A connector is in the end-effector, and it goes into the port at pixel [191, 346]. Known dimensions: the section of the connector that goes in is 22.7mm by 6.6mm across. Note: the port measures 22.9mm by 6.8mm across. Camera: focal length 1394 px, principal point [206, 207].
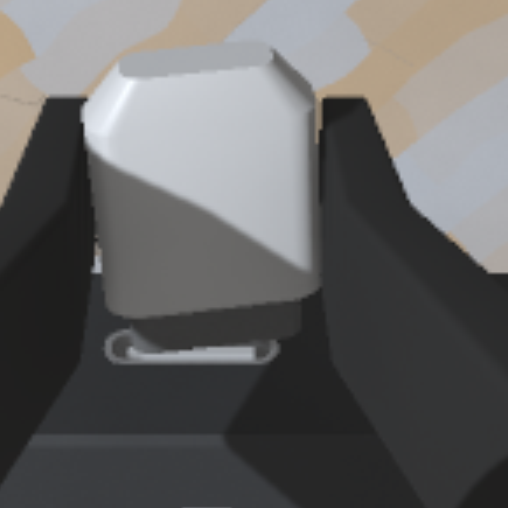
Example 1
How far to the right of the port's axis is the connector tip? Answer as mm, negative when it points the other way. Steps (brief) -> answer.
Leading end at [216, 332], port at [191, 346]
Gap along the axis ≈ 9.8 mm
Pushed straight in, it lands at [216, 393]
Its miss has a component of 24.8 px to the right
Scale that way ≈ 7.11 px/mm
Offset = 24.8 / 7.11 = 3.5 mm
So: 3.5

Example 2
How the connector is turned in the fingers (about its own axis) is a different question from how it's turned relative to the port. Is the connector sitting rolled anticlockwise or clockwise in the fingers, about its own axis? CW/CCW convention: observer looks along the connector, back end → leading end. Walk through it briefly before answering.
Across its leading end, its midline runs from [131, 342] to [300, 322]
Square in the fingers, that would run from [131, 337] to [301, 328]
So it's rolled about 6° anticlockwise
So: Anticlockwise

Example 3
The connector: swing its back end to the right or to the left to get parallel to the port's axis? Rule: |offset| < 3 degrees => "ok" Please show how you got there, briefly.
Leading end at [216, 332]
30 mm back along its center line: [201, 134]
If it were straight, that would be at [217, 128]
The difference has a component of 16.1 px to the left
At about 8.13 px/mm, that's 16.1 / 8.13 = 2.0 mm
Its back end leans asin(2.0 / 30) = 4° that way, so its leading end points to the right
So: Right

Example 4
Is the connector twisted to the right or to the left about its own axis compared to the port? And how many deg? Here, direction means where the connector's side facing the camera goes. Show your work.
Across its leading end, its midline runs from [131, 342] to [300, 322]
Matched to the port, that would run from [131, 337] to [301, 328]
So it's rolled about 6° to the right
So: 6 degrees right

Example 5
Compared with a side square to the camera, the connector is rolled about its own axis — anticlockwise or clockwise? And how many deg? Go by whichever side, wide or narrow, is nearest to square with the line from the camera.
4 degrees anticlockwise

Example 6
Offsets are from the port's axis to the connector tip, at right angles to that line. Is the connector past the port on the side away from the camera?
No

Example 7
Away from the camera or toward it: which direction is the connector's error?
Toward the camera.

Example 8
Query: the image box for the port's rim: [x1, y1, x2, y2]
[112, 333, 270, 359]
